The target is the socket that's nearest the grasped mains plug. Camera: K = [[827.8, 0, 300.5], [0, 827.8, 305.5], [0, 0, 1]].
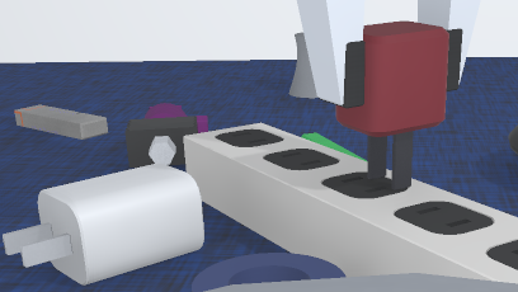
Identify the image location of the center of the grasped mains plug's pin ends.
x=388, y=183
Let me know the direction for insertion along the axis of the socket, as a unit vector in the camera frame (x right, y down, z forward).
[0.03, 0.90, 0.43]
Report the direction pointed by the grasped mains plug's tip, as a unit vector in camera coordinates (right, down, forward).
[0.03, 0.89, 0.45]
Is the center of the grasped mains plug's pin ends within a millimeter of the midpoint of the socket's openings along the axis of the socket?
yes
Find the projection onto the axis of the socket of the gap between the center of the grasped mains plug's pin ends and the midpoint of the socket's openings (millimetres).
0
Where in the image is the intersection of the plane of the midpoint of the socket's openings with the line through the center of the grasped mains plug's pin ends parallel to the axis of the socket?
x=388, y=184
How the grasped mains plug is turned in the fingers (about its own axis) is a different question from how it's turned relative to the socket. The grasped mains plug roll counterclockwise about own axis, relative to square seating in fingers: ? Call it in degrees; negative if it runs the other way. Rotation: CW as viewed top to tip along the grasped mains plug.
-1
